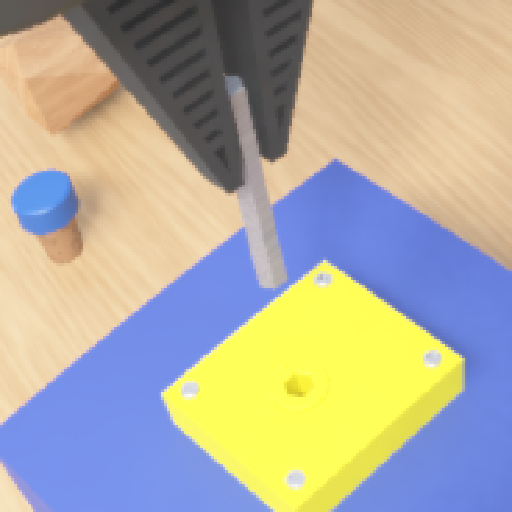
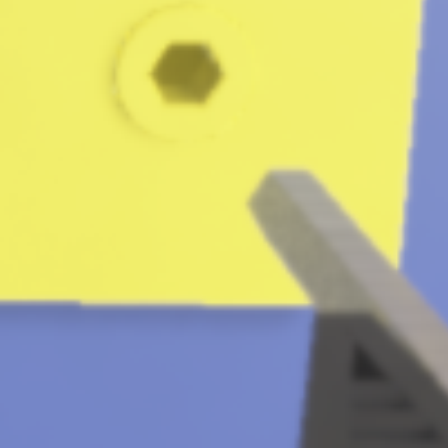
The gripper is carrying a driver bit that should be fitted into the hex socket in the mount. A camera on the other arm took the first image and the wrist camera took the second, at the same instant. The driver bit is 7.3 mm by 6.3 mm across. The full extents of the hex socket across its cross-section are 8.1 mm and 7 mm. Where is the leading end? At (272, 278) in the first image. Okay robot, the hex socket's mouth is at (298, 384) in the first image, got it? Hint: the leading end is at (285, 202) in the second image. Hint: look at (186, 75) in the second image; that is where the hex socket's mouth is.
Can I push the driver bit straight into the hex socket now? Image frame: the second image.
Yes. It's lined up and straight, so slide it straight in.
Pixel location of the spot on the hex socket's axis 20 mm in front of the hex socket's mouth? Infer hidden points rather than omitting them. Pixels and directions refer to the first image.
(287, 335)
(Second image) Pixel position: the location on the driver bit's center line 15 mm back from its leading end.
(334, 264)
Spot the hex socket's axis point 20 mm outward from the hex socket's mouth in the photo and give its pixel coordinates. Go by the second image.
(228, 130)
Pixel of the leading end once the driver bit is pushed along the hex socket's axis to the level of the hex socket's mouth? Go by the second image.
(188, 77)
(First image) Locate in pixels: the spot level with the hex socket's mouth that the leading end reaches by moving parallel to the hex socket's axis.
(297, 384)
